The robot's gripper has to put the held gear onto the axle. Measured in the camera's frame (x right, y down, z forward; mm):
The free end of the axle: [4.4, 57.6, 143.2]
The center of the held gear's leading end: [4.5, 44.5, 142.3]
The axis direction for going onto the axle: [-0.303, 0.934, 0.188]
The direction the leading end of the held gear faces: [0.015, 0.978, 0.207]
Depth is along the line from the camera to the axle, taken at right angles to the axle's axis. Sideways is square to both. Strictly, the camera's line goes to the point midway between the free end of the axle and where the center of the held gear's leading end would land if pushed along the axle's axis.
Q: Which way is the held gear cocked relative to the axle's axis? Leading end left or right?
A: Right

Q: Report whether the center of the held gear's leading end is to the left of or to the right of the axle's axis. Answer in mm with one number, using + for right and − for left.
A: -4.1

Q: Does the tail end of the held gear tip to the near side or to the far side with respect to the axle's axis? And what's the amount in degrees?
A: Near side, 5 degrees

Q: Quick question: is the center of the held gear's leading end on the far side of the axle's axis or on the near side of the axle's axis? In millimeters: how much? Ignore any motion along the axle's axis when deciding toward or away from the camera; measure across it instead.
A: Far side, 0.8 mm
